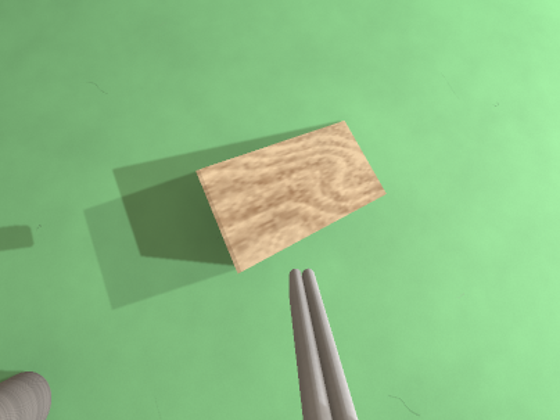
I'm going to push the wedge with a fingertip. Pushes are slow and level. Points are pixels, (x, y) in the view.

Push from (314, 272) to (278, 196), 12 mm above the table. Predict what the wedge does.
It slides along with almost no turn.
